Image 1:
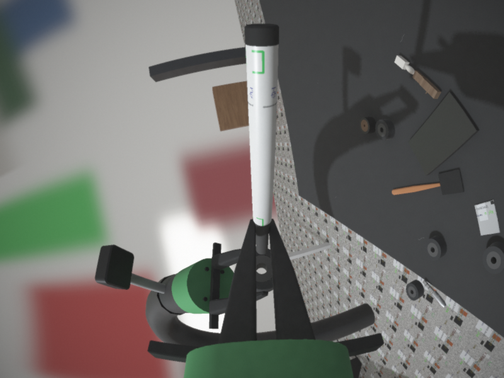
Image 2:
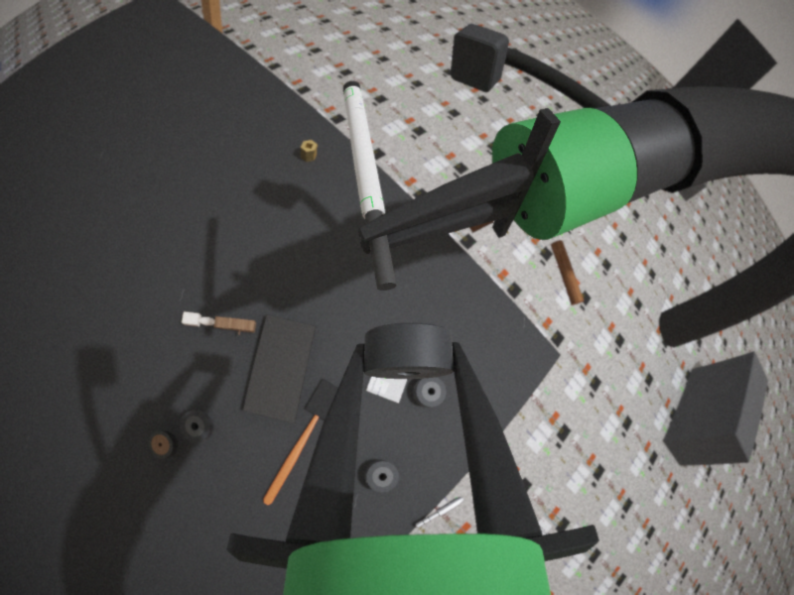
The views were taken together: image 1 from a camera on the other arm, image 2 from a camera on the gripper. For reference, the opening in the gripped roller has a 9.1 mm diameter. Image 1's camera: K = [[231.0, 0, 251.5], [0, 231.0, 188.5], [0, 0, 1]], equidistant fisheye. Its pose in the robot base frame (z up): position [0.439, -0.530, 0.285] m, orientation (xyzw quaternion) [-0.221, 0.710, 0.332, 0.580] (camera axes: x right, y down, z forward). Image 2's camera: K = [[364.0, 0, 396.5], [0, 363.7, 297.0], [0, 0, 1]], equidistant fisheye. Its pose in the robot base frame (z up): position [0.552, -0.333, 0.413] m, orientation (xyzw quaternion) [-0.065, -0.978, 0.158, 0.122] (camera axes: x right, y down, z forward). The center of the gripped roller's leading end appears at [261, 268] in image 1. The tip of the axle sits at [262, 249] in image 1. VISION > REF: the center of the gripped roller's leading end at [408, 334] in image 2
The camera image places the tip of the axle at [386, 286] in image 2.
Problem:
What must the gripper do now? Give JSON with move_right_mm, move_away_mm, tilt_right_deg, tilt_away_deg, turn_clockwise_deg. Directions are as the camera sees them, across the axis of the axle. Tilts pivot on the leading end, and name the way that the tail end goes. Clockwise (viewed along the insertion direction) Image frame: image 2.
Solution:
{"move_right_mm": -5.1, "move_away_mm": 0.0, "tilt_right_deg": 10, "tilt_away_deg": 1, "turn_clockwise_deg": 0}
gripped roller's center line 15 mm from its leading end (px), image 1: [261, 272]
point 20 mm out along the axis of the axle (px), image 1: [261, 261]
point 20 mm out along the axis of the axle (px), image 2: [394, 331]
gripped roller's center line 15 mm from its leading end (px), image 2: [408, 370]
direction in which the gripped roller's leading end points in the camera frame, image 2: [-0.01, -0.94, 0.34]
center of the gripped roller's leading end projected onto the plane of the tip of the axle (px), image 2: [398, 284]
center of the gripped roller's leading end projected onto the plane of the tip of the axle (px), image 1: [261, 255]
